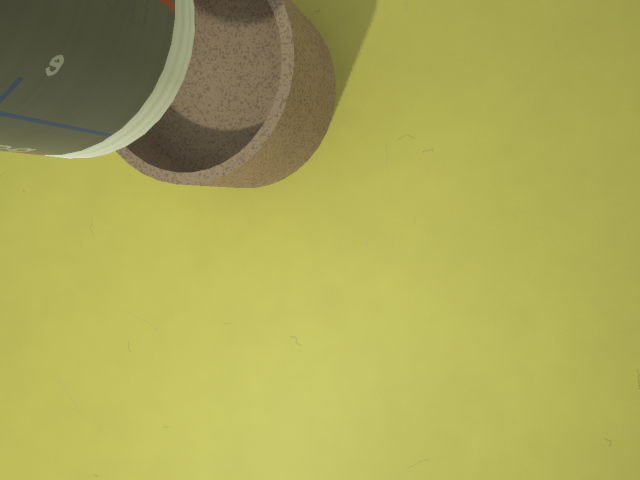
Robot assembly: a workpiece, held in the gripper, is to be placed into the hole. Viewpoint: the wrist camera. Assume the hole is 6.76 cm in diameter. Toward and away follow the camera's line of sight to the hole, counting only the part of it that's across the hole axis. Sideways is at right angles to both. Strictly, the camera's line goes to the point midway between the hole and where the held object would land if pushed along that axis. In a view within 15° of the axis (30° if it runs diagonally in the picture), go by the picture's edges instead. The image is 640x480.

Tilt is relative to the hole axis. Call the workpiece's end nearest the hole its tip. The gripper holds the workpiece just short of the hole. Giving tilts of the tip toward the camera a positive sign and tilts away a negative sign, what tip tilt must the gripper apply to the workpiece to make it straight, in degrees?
+6°

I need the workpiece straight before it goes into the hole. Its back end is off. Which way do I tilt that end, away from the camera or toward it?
Away from the camera.

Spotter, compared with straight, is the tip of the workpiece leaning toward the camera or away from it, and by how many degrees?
Away from the camera, 6°

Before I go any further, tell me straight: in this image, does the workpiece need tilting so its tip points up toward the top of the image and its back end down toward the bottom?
Yes

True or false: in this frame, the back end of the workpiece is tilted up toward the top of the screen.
True

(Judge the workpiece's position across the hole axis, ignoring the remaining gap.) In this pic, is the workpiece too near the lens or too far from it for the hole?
Too far

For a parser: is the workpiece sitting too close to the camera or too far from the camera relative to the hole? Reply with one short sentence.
It is too far from the camera.

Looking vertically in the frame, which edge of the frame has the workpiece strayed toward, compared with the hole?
The bottom edge

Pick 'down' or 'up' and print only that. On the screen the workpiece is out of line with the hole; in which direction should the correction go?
up

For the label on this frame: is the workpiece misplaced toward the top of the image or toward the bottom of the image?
Bottom
